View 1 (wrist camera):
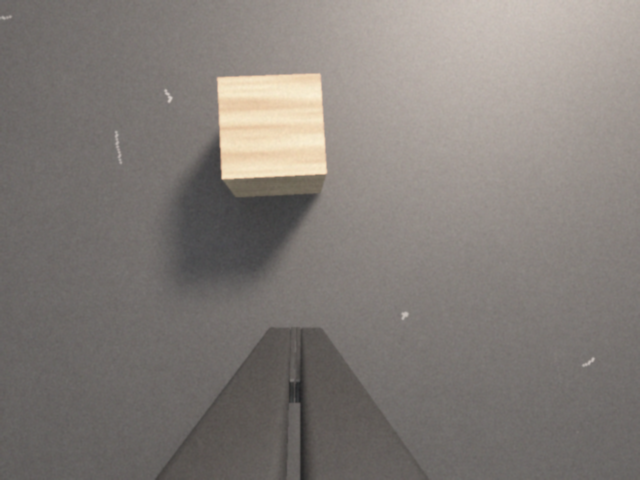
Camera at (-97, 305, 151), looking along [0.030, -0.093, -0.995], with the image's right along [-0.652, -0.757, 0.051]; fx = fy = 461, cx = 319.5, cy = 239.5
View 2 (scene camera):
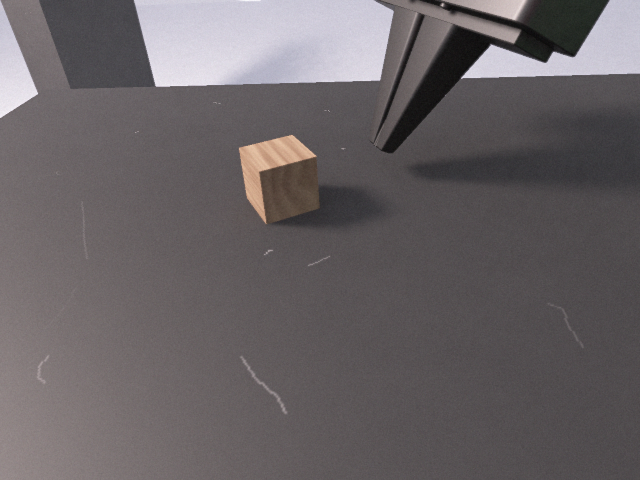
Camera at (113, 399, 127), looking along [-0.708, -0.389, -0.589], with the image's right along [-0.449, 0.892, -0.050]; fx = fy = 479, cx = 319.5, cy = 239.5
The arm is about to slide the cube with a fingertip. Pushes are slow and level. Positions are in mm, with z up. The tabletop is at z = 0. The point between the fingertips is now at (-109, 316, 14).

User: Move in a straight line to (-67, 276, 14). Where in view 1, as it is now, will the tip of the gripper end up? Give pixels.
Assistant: (304, 142)

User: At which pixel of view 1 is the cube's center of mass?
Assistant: (274, 140)

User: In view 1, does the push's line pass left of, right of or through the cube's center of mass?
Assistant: Right of it

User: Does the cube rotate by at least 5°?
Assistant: Yes.

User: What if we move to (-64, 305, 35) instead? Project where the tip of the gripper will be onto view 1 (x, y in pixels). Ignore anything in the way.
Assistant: (211, 182)
